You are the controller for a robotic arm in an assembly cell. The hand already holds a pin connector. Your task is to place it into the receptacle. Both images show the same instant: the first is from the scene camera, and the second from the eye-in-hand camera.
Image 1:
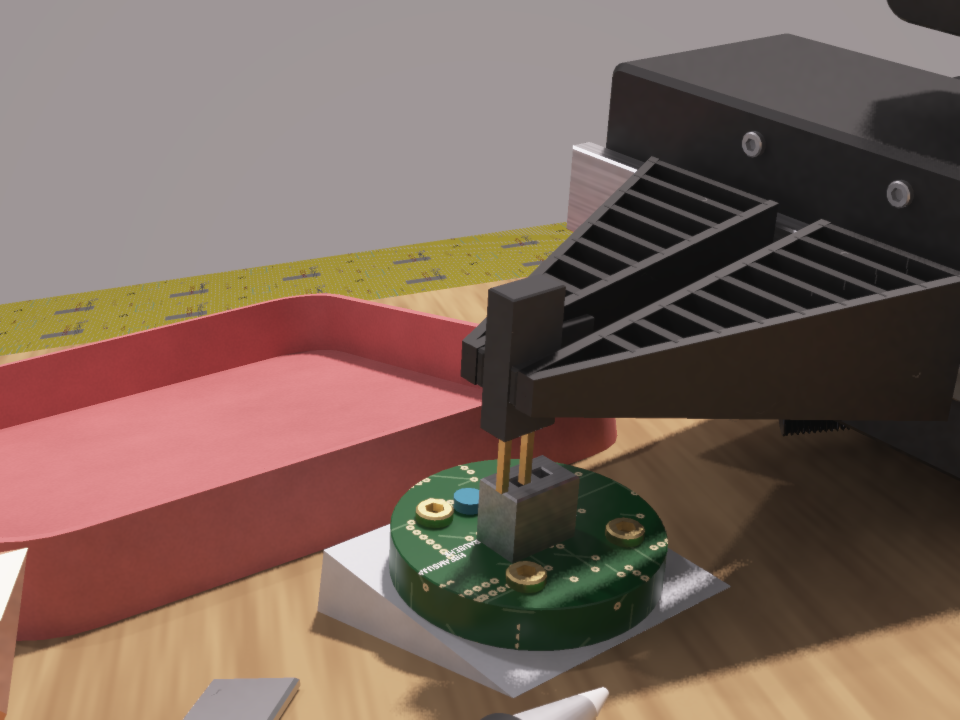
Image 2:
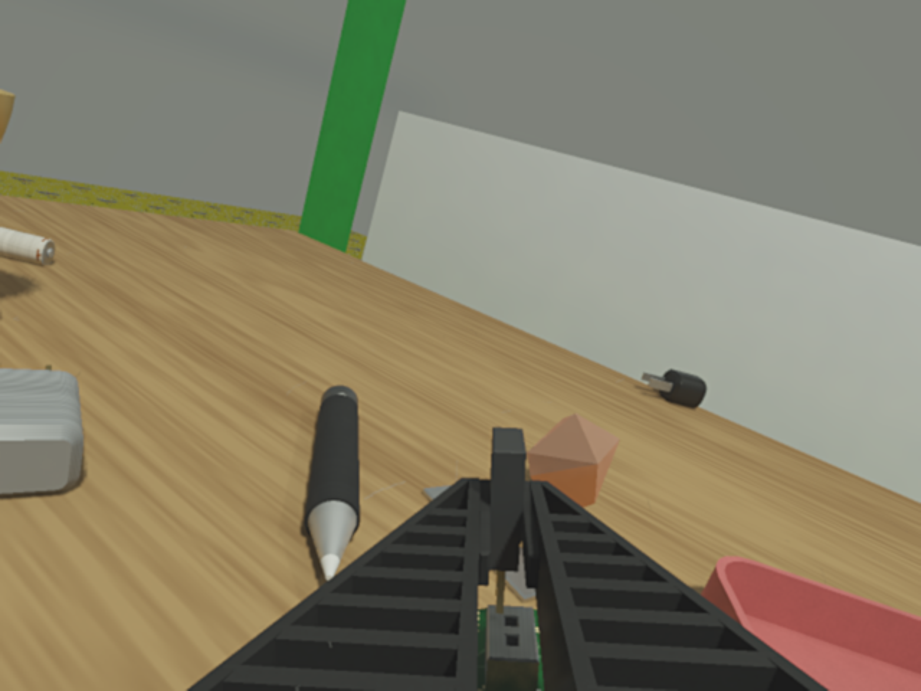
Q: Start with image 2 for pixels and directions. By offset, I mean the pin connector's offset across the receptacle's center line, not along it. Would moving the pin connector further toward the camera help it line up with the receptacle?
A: Yes
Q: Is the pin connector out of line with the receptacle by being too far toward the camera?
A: No
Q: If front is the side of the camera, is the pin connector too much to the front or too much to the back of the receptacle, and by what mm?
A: Too much to the back, 6 mm.
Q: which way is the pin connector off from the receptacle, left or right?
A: left
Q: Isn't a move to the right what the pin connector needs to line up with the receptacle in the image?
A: Yes
